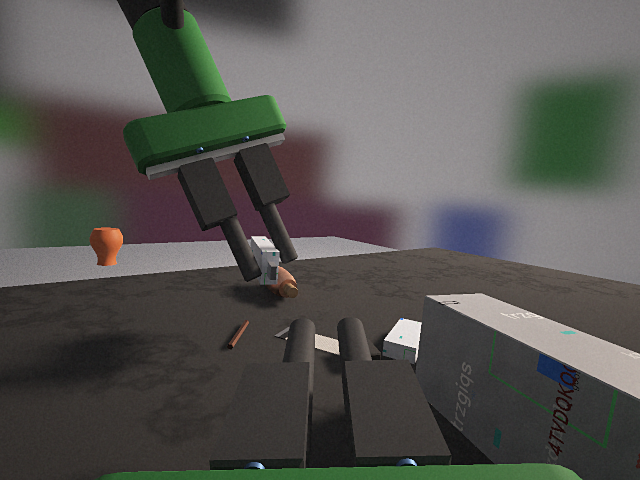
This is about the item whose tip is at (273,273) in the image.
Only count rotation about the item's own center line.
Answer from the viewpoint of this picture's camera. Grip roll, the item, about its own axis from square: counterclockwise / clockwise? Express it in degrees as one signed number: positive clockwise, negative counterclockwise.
21
